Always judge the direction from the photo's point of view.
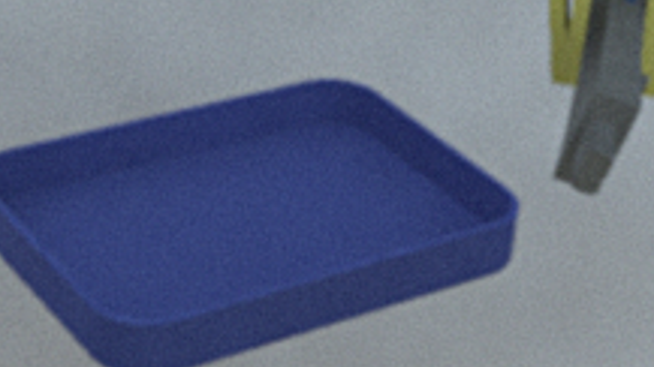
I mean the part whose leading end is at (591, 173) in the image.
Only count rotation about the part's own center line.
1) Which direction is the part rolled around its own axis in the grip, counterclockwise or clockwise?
Clockwise
